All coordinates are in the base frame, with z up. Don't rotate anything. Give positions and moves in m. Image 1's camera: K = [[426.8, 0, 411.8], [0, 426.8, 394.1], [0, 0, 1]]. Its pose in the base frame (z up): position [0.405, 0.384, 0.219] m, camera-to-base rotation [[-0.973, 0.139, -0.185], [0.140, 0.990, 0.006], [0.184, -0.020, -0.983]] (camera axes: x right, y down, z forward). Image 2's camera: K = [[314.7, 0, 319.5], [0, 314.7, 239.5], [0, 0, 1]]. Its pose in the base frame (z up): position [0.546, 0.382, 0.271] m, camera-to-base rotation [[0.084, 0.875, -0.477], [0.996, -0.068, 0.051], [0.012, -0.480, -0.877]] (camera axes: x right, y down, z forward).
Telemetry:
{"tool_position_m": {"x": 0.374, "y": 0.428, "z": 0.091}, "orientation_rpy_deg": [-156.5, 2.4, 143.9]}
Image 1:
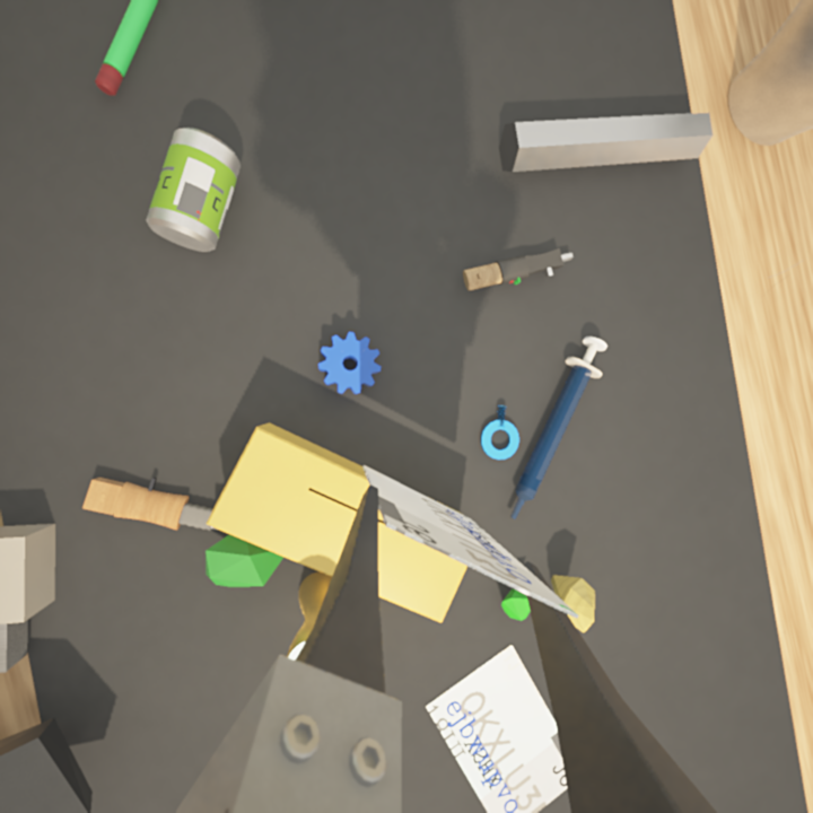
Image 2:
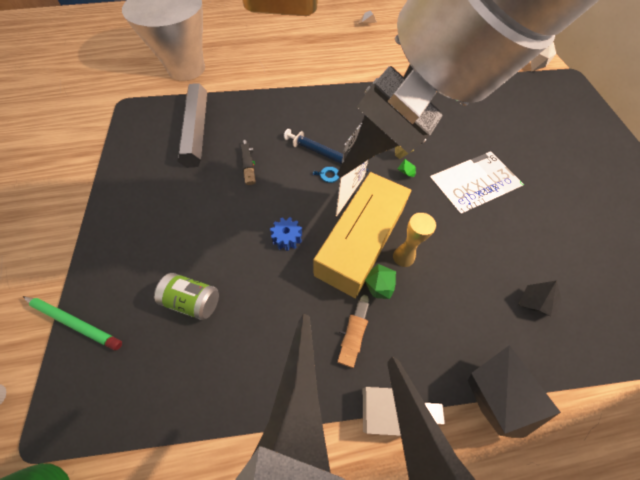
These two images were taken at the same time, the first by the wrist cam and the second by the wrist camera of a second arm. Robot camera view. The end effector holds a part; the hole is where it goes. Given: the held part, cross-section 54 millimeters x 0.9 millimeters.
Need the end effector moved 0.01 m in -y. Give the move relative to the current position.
{"x": 0.000, "y": -0.010, "z": 0.000}
